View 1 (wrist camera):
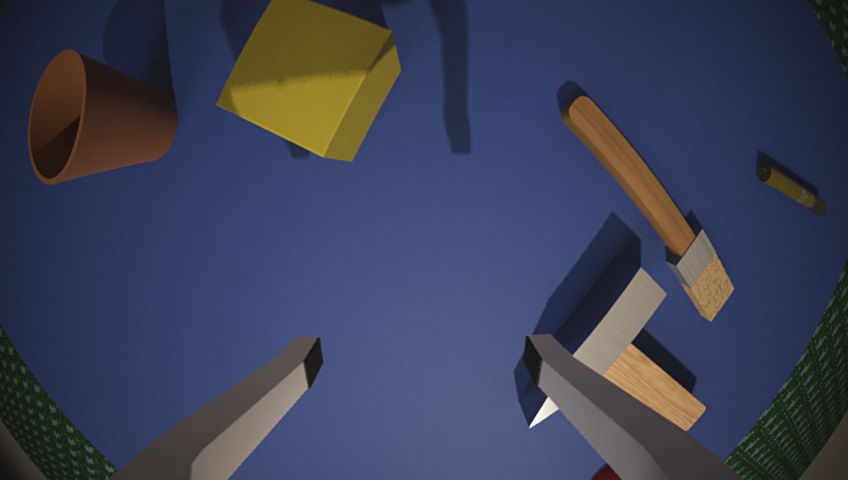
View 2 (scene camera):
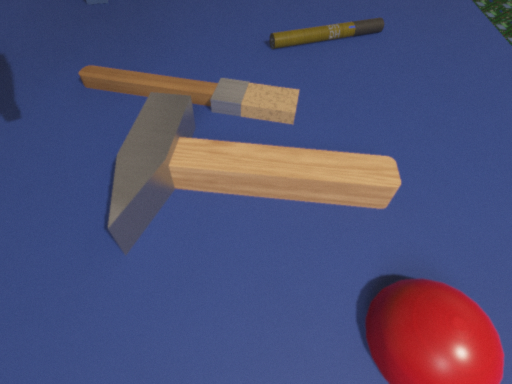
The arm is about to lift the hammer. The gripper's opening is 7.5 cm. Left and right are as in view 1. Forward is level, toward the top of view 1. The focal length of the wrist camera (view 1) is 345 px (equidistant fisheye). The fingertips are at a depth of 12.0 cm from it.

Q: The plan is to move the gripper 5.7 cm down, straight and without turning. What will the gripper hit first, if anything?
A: Nothing
